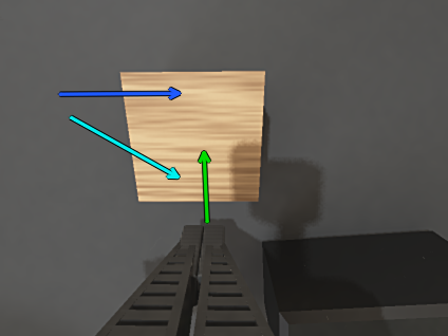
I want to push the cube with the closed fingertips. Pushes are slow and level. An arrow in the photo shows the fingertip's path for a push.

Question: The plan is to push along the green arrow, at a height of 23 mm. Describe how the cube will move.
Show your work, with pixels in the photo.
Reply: The push goes from [207, 221] to [204, 152].
In the photo, it goes mostly up.
The center of mass is at [202, 130].
The push's line passes through the center of mass.
Pushing up, through the center of mass, slides it with almost no turn.
Answer: It slides along with almost no turn.
